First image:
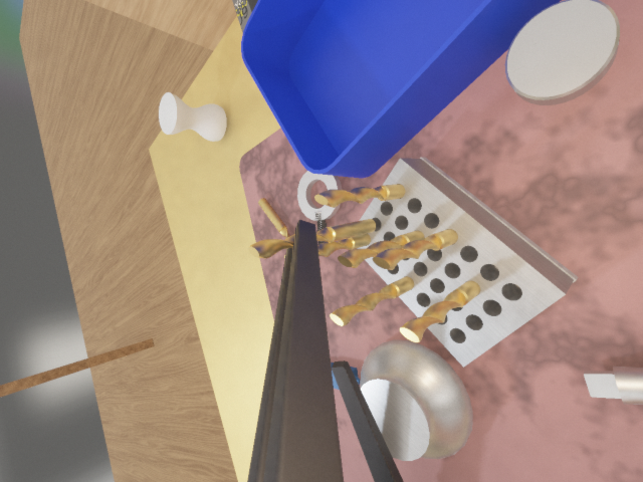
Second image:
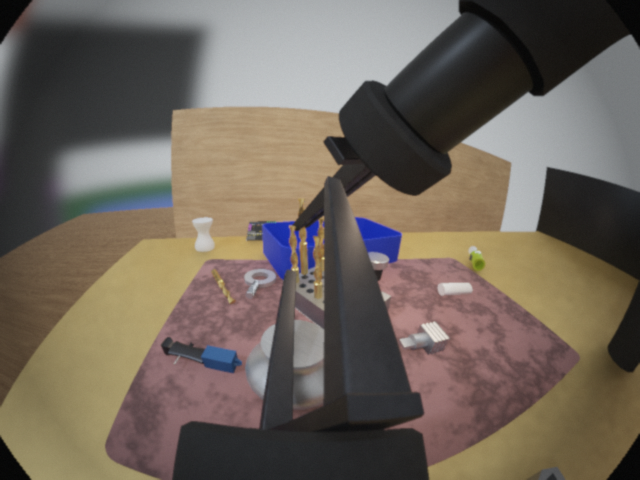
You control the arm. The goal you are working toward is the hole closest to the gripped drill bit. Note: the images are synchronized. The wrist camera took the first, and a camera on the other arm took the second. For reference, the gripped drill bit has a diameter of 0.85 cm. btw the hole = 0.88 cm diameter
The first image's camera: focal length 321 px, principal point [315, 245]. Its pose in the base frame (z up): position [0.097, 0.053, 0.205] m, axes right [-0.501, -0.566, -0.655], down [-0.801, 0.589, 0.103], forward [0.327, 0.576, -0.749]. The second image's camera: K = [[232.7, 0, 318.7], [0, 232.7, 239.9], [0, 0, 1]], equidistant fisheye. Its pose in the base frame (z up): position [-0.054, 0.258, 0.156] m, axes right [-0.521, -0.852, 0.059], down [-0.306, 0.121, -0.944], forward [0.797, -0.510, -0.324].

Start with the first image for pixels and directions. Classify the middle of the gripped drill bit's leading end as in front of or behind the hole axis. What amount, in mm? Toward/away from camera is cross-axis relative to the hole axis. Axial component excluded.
0.0 mm
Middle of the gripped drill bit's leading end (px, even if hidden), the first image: [370, 225]
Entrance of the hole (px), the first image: [375, 224]
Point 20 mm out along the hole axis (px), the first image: [356, 228]
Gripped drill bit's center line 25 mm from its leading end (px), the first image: [345, 231]
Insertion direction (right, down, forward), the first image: [0.70, -0.17, 0.70]
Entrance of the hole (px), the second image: [304, 277]
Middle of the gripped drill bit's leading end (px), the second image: [304, 273]
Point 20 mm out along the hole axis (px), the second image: [304, 261]
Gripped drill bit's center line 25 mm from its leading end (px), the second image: [303, 254]
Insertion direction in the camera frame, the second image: [0.01, 0.92, 0.38]
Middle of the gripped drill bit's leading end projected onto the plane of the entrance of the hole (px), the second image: [304, 277]
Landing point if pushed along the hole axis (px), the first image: [375, 224]

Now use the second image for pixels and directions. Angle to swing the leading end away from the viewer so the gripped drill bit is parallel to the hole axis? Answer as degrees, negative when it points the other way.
0
